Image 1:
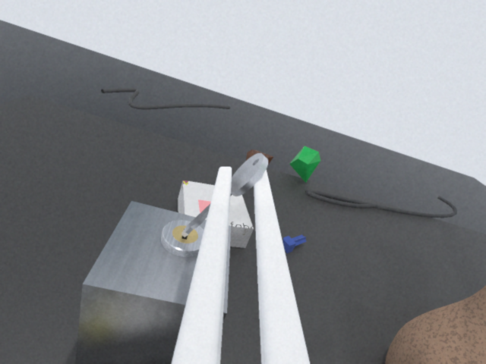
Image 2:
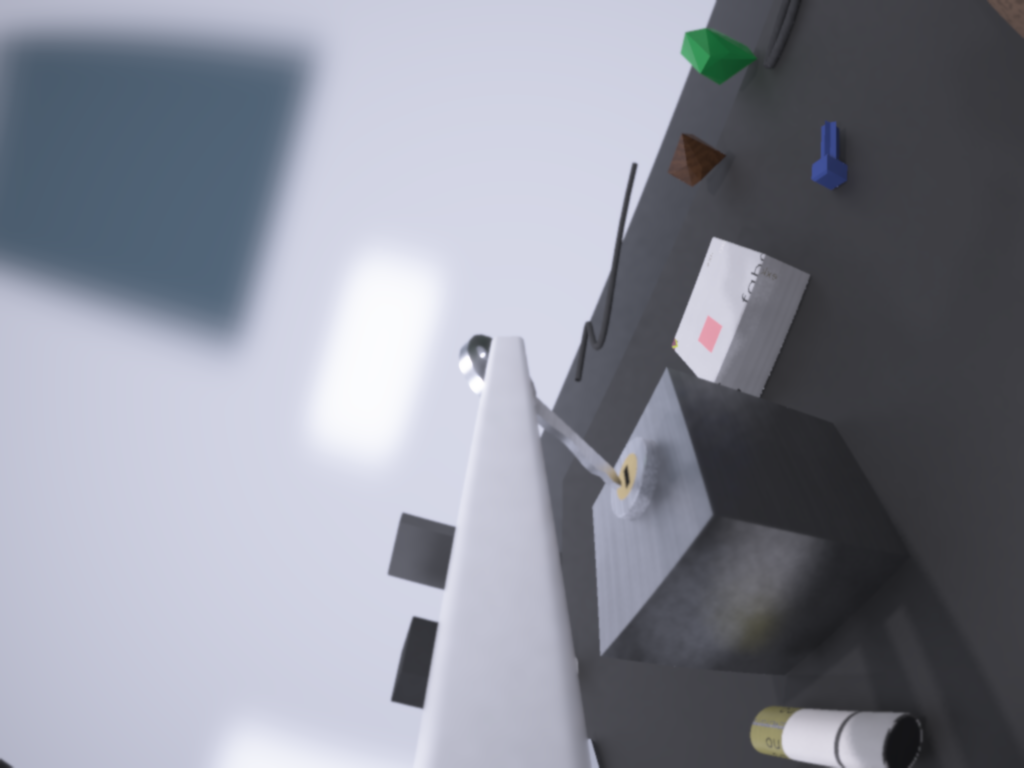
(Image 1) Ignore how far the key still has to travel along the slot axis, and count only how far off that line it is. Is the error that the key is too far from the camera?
No
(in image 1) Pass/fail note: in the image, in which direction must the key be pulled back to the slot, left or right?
Right
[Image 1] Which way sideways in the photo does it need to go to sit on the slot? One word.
right
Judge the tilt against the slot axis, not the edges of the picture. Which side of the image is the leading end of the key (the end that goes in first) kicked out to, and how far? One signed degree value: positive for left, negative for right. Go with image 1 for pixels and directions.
27°
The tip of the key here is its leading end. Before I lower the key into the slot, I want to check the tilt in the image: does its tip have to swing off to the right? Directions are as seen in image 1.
Yes
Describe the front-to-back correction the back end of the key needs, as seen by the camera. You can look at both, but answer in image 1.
Leaning toward the camera
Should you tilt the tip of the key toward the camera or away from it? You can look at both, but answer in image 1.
away
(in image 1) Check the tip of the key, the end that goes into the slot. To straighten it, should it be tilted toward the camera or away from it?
Away from it
